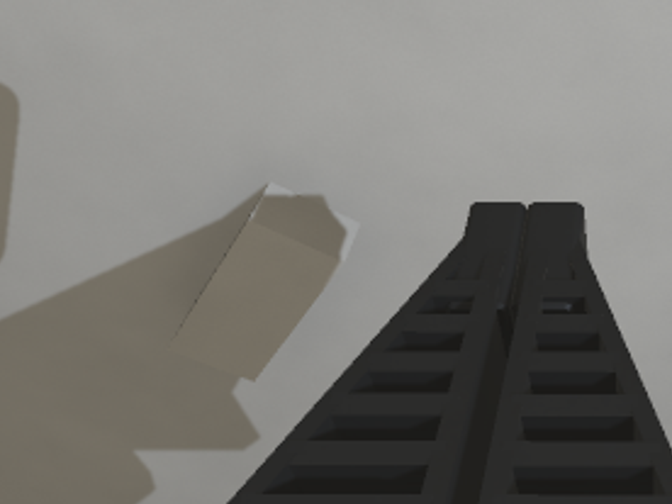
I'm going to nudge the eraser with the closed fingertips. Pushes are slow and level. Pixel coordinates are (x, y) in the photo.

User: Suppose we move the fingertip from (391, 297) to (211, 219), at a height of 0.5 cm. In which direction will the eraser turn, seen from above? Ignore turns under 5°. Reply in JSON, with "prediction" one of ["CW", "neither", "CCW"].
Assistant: {"prediction": "CCW"}
